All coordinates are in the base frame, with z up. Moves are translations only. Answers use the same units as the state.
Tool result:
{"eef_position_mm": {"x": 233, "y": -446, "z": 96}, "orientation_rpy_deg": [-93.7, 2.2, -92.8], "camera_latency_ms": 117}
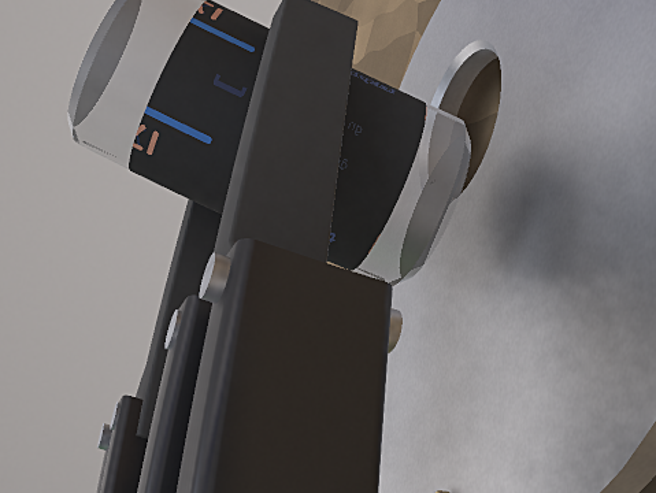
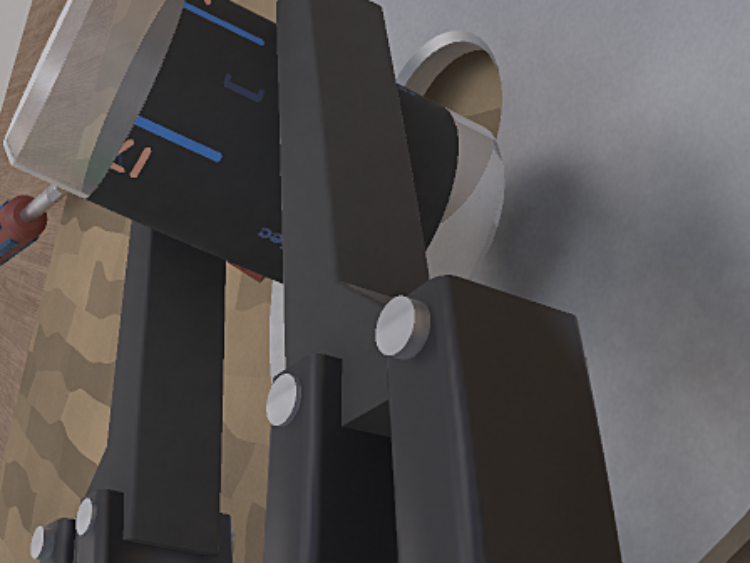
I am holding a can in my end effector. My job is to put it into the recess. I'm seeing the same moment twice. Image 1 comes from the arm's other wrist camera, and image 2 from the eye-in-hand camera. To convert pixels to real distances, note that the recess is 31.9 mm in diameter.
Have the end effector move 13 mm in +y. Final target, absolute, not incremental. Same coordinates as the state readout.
{"x": 233, "y": -433, "z": 96}
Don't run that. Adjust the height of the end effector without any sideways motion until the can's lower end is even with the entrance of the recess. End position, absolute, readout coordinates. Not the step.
{"x": 233, "y": -446, "z": 86}
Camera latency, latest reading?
117 ms
